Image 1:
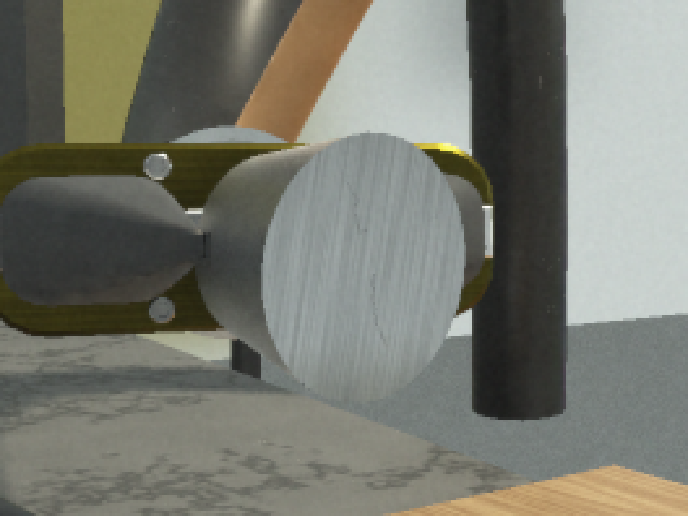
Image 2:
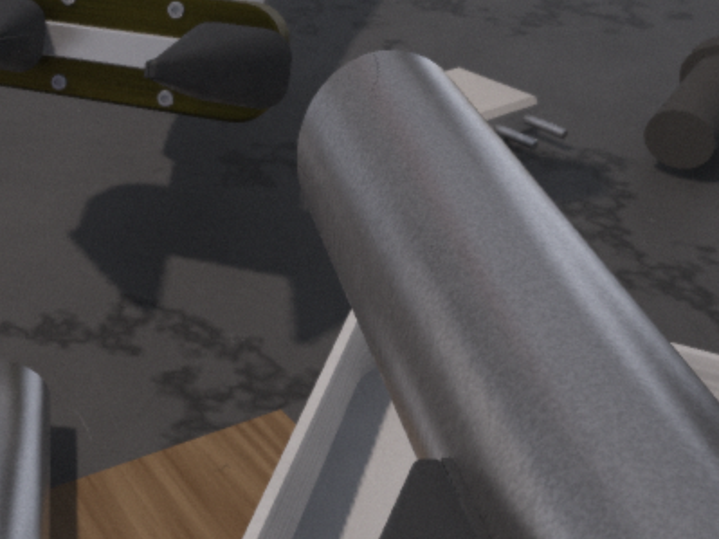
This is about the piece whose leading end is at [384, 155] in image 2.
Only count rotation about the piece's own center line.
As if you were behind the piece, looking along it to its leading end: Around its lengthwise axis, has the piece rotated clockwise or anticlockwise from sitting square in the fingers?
anticlockwise
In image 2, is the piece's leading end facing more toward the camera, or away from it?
away
